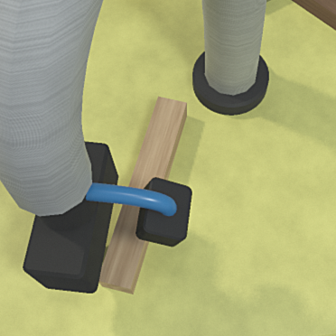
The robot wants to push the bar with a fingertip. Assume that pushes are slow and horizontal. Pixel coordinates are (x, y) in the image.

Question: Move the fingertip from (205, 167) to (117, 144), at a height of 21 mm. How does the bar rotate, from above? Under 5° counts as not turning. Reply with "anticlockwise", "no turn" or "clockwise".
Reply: anticlockwise
